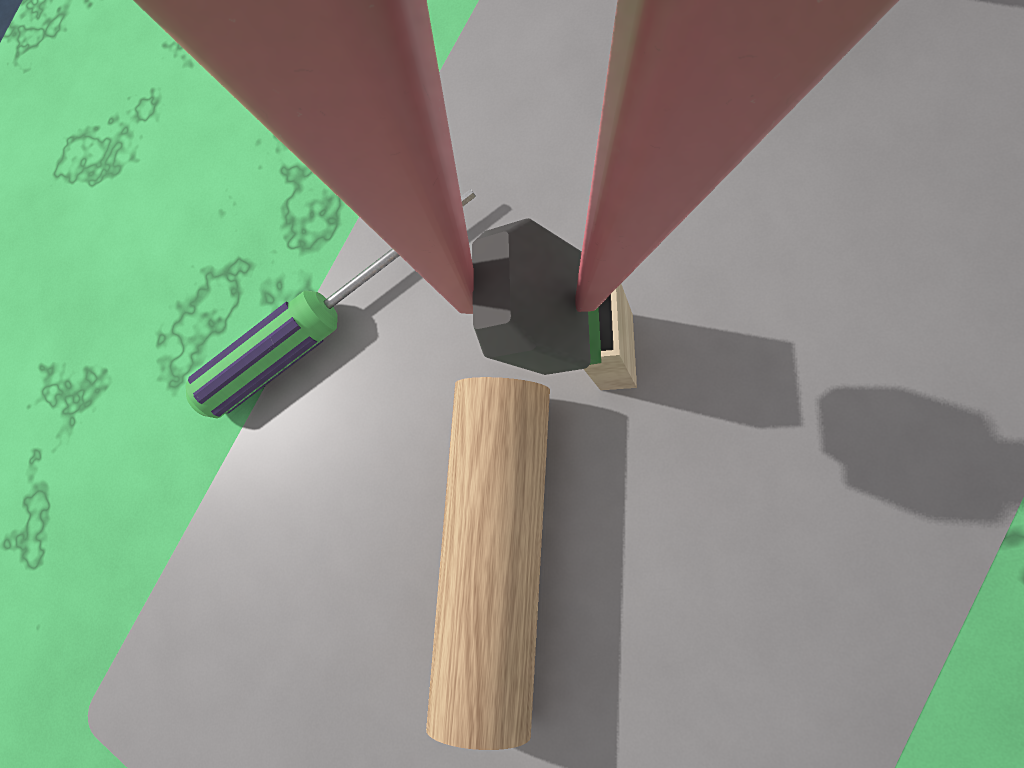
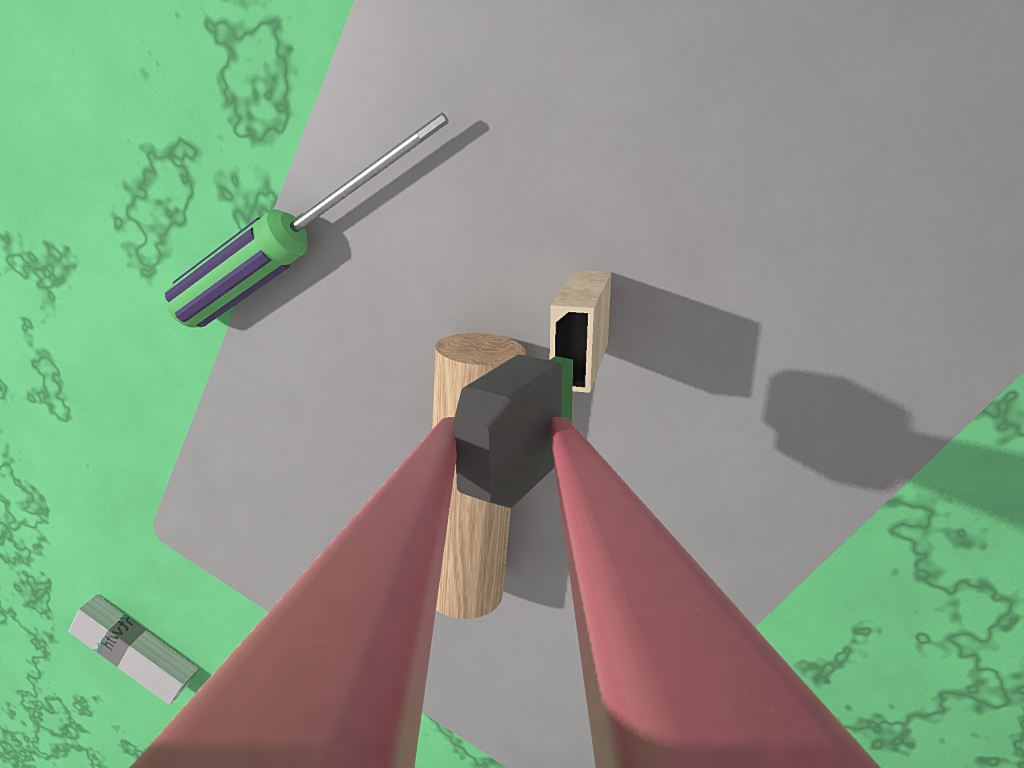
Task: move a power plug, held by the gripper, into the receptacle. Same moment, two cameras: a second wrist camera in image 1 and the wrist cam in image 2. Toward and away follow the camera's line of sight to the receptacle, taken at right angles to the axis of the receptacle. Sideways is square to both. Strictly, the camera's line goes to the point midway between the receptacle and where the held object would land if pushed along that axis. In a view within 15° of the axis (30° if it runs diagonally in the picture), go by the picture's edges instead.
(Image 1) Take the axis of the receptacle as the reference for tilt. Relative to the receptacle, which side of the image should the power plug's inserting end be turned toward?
Left
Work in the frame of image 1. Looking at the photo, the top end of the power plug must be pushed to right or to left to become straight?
right
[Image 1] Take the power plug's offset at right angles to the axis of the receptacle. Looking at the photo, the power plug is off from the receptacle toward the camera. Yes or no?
Yes
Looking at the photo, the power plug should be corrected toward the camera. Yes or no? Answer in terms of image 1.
No
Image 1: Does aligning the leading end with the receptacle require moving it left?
no
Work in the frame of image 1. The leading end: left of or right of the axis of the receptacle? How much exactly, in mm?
left, 4 mm
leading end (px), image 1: (583, 323)
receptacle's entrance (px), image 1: (595, 312)
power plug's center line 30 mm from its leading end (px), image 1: (515, 291)
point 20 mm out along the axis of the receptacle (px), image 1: (581, 286)
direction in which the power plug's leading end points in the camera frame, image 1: [0.56, 0.15, 0.81]
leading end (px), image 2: (557, 394)
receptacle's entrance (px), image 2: (570, 349)
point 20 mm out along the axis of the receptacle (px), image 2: (557, 376)
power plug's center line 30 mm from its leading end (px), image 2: (494, 443)
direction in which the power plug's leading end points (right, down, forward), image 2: [0.53, -0.34, 0.78]
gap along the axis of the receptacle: 15 mm
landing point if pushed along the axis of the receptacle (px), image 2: (567, 374)
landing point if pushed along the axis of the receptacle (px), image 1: (593, 338)
